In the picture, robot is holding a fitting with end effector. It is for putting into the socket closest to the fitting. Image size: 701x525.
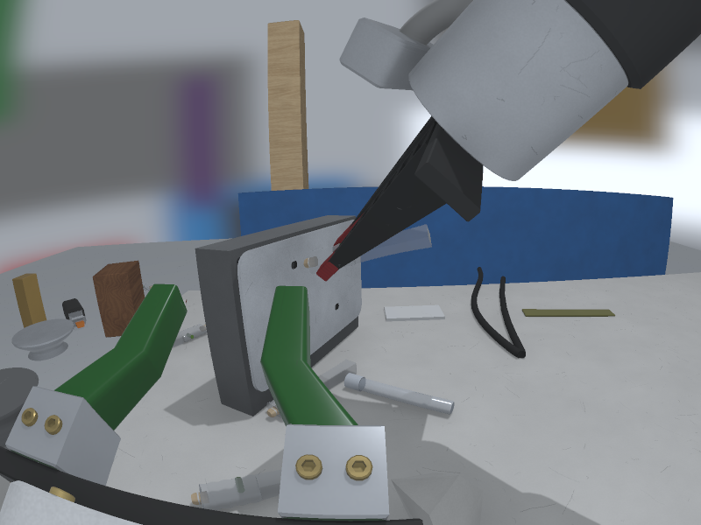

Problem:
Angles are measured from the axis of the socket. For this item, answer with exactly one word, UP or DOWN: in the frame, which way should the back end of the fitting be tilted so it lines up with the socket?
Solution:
DOWN
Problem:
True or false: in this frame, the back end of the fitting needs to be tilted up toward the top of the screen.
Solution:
False
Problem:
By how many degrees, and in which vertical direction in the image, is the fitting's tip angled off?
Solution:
16° down
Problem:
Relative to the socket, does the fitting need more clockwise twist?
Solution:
Yes.
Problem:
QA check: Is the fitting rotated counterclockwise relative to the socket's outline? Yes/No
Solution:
Yes
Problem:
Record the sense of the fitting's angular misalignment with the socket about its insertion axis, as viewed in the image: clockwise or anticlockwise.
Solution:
anticlockwise
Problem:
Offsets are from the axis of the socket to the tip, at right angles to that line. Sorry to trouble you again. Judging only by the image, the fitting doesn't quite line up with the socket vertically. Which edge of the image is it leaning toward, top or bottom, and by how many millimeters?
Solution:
Top, 1.4 mm
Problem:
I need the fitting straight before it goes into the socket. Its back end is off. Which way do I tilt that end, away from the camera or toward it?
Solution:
Toward the camera.
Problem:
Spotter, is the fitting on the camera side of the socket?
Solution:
Yes
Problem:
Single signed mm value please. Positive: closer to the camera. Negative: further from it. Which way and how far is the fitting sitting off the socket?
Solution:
3.7
